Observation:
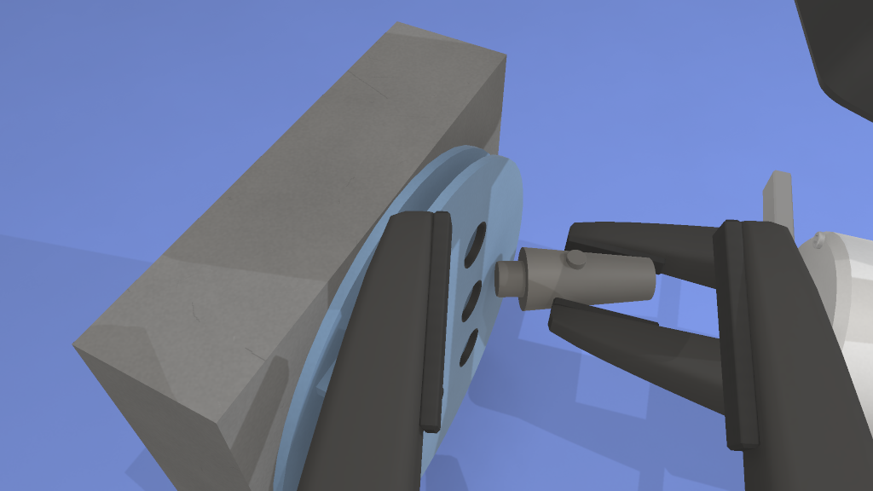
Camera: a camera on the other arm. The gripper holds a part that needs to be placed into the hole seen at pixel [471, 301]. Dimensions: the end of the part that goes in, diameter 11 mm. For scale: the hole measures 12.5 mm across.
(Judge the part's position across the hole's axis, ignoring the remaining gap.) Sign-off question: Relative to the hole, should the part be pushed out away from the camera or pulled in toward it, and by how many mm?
In toward the camera, 8 mm
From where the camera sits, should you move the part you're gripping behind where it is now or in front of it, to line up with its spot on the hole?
In front
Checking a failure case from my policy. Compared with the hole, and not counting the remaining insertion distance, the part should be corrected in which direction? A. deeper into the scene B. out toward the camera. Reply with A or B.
B
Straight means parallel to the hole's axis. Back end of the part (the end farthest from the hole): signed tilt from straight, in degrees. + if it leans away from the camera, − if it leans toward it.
20°
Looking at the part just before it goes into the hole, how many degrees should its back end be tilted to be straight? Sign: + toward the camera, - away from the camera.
+20°
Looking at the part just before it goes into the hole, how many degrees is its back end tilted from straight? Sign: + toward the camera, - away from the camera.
-20°
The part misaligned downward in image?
No
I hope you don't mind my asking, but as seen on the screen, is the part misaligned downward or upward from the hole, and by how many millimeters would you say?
Upward, 9 mm
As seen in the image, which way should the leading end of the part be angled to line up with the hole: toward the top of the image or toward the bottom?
top
